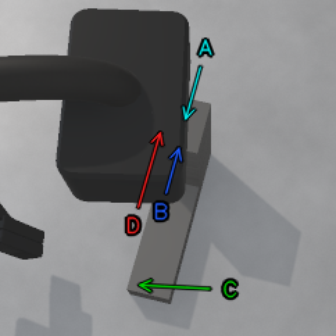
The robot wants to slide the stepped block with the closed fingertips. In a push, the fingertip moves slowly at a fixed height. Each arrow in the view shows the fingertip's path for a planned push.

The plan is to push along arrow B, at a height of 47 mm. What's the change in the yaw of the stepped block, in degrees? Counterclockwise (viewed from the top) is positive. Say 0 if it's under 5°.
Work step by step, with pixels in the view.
The push goes from [166, 193] to [178, 148].
In the view, it goes mostly up.
The center of mass is at [176, 183]. Projected to the push's height, it's at [174, 166].
The push's line passes through the center of mass.
Pushing up, through the center of mass, slides it with almost no turn.
Answer: 0
